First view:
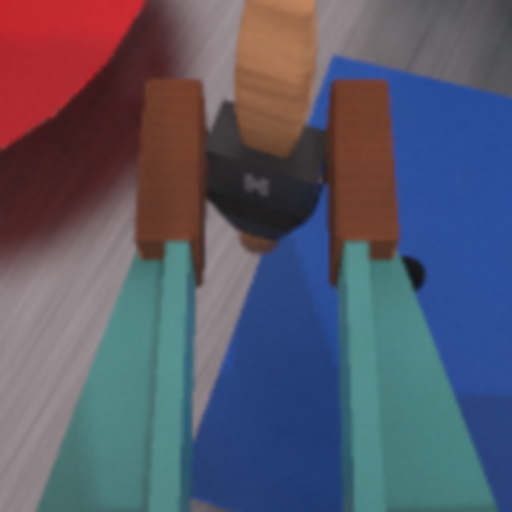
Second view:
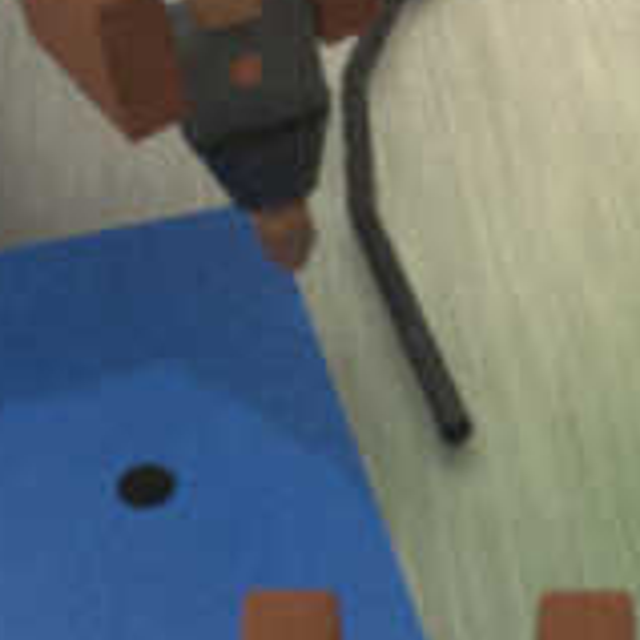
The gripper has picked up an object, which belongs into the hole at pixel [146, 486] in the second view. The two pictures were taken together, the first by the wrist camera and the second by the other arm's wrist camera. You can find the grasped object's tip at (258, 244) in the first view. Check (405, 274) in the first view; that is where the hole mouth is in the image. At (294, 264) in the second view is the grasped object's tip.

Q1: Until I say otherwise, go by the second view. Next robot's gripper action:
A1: Tilt the object's upper end 6.3 degrees right and 2.6 degrees to the far side, pivoting on its tip. Shift the object 24.1 mm left and 12.9 mm to the near side. Then slide it straight in.
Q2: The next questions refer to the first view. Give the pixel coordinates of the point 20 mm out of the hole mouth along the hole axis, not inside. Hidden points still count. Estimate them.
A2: (411, 233)
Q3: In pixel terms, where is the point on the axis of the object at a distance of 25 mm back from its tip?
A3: (264, 179)
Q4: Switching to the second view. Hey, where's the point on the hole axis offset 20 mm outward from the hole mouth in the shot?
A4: (119, 377)
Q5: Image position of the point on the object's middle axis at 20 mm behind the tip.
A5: (262, 139)
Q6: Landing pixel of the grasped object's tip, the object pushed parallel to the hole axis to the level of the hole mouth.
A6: (308, 391)
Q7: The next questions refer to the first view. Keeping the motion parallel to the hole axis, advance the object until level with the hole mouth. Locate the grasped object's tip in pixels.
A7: (267, 290)
